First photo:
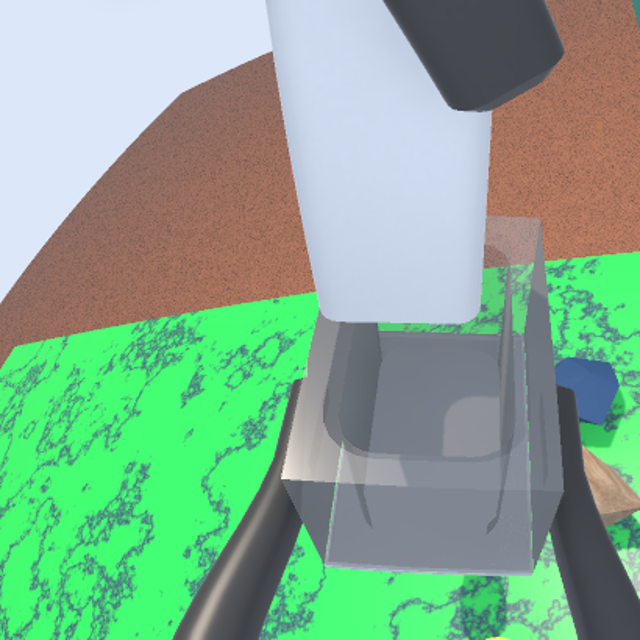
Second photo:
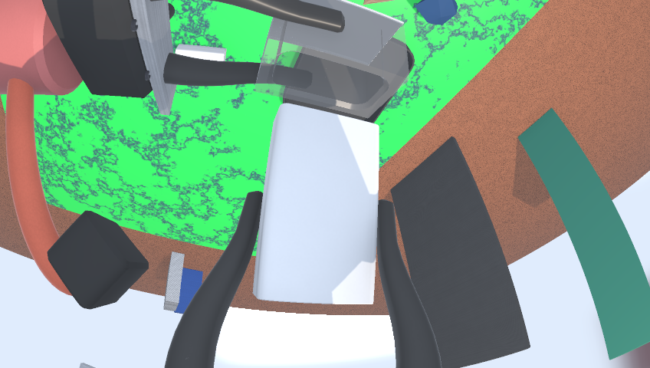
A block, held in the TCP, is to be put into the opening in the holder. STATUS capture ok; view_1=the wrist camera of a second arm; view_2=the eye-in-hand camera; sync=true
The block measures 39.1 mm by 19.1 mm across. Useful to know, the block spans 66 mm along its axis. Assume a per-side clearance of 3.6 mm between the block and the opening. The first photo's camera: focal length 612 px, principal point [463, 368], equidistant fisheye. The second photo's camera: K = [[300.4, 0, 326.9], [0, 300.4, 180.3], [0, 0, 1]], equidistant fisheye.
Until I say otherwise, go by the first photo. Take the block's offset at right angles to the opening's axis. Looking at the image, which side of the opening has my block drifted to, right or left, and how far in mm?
Left, 2.8 mm

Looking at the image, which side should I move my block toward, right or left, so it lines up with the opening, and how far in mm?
Right, 2.8 mm

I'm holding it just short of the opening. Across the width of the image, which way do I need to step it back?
To the right.

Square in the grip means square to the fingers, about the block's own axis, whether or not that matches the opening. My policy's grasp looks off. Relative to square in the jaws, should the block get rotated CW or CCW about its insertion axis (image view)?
CCW

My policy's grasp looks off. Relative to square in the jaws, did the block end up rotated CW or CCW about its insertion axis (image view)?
CW
